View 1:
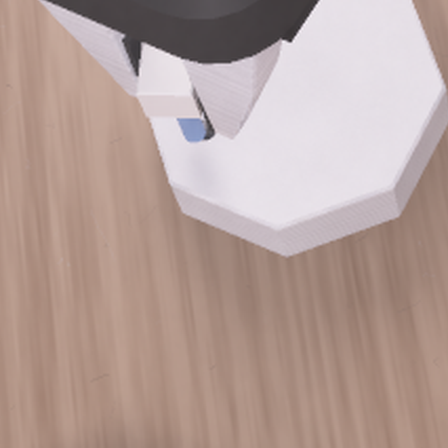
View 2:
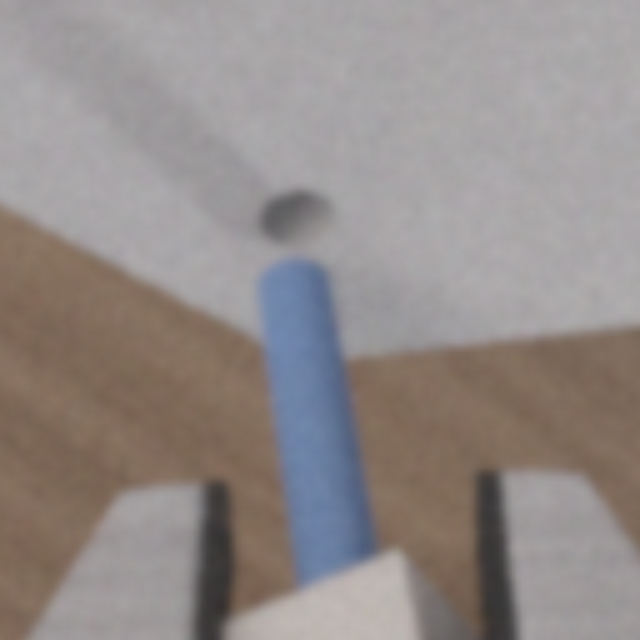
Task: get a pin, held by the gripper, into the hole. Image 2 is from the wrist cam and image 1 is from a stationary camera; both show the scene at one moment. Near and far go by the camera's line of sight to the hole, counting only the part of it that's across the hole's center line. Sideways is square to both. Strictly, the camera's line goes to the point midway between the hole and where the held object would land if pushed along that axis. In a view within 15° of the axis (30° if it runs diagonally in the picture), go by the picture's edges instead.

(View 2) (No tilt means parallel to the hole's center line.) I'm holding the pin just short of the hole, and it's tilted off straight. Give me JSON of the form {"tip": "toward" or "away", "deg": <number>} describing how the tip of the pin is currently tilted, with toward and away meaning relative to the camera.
{"tip": "toward", "deg": 4}
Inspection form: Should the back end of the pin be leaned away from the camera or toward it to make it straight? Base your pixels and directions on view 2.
The back end should be leaned 4° toward the camera.
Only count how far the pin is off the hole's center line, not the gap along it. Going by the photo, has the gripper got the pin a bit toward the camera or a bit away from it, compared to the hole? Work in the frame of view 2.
A bit away from the camera, 3 mm.
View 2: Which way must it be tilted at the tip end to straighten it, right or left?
right
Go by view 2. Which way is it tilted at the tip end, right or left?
left
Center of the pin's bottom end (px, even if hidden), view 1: (194, 133)
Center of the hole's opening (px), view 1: (205, 129)
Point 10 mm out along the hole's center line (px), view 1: (199, 113)
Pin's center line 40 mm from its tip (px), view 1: (170, 77)
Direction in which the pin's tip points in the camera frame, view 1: [-0.04, 0.43, 0.90]
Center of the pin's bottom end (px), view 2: (292, 278)
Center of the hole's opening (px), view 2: (297, 219)
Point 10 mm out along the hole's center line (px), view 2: (305, 317)
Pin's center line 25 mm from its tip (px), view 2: (338, 568)
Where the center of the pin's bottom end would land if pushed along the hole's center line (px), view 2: (290, 248)
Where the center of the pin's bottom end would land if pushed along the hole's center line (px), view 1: (196, 138)
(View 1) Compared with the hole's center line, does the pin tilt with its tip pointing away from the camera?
Yes
